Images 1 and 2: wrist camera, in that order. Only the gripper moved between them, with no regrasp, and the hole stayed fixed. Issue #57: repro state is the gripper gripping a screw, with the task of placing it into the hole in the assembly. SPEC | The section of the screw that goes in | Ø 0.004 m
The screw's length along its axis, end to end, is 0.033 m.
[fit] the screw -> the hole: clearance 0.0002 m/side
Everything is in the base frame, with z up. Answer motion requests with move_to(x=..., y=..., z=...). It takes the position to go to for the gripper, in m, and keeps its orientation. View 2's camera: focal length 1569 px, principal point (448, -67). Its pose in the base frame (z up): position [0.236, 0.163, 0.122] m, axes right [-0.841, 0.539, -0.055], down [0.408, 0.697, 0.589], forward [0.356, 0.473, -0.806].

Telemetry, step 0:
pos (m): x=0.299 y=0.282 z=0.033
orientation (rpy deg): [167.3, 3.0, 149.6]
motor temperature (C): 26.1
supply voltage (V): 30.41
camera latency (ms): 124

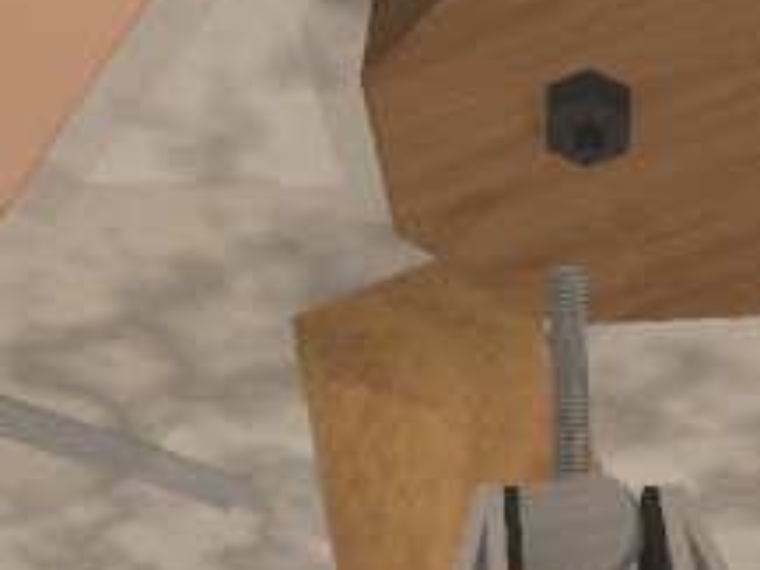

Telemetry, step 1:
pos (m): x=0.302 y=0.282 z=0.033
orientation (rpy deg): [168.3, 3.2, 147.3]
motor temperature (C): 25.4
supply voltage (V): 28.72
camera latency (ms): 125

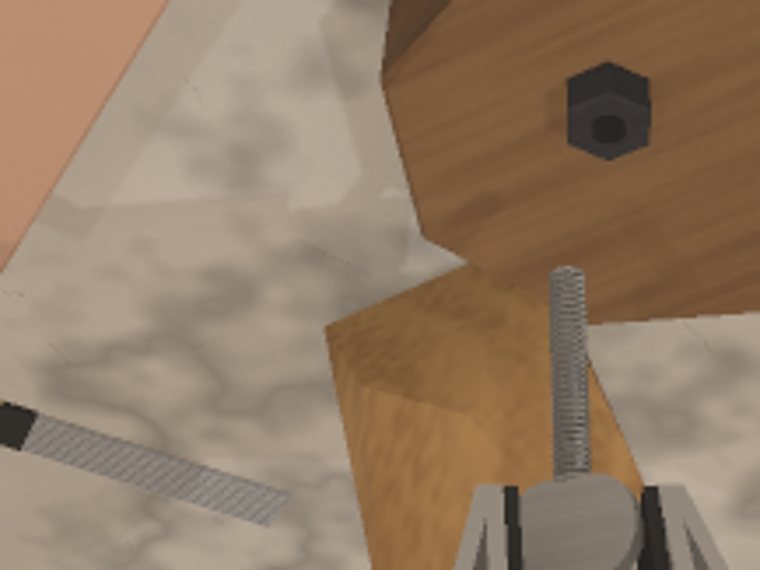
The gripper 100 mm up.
move_to(x=0.302, y=0.282, z=0.133)
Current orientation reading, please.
[168.3, 3.2, 147.3]
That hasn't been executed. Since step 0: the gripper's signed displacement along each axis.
x=0.003 y=0.000 z=0.000
